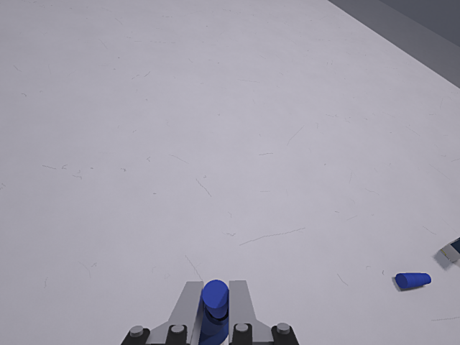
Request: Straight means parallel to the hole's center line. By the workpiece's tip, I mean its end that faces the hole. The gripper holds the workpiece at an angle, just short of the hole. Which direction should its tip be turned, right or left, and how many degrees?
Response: Left, 13 degrees
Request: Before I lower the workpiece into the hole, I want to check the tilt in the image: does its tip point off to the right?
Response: Yes
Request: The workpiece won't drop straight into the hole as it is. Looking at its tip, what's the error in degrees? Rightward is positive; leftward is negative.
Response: +13°
